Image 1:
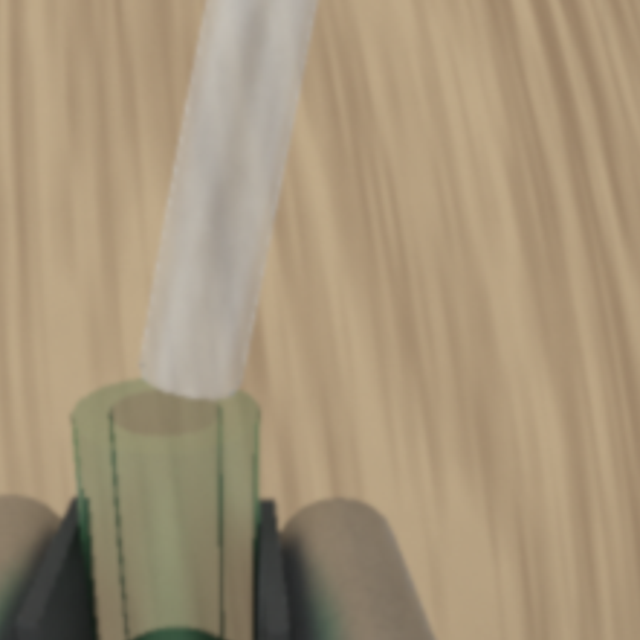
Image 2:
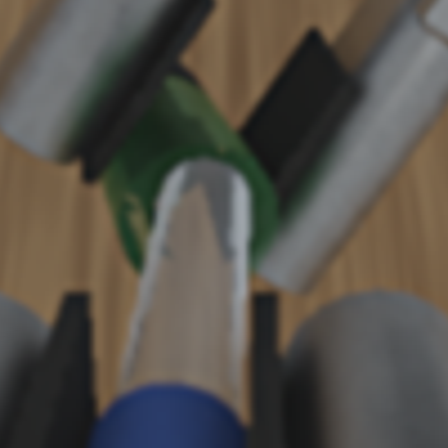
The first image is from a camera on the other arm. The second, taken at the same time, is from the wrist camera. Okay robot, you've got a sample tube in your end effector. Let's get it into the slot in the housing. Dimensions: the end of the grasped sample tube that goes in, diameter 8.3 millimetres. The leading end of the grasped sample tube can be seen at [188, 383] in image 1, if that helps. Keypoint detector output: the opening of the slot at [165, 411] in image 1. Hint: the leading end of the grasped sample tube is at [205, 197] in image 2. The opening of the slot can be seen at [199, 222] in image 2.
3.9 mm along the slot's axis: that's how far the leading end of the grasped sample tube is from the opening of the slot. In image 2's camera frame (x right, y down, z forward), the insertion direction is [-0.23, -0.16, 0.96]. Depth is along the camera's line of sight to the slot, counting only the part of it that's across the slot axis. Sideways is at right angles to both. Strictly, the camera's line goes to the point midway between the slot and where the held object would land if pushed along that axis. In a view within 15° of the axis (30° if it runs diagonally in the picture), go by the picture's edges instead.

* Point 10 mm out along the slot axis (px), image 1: [162, 298]
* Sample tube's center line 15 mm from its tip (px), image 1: [223, 198]
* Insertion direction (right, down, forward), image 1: [0.00, 0.96, 0.29]
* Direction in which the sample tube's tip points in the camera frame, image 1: [-0.19, 0.97, 0.17]
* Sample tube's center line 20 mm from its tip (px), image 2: [194, 276]
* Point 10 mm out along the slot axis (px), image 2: [218, 259]
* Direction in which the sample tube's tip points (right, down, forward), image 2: [-0.01, -0.15, 0.99]
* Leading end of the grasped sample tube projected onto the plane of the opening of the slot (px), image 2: [198, 184]
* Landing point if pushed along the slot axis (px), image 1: [189, 428]
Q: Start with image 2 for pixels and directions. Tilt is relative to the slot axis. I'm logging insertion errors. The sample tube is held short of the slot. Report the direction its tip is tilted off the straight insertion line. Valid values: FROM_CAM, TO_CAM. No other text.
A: FROM_CAM
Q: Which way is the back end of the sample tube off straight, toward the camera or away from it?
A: Toward the camera, by 6°.
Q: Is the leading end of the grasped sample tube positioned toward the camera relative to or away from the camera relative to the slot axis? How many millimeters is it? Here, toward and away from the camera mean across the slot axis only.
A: 3.7 mm toward
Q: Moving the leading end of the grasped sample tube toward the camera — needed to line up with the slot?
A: No
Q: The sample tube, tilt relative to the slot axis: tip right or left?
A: Right
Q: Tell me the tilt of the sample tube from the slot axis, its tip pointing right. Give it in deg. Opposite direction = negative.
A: 11
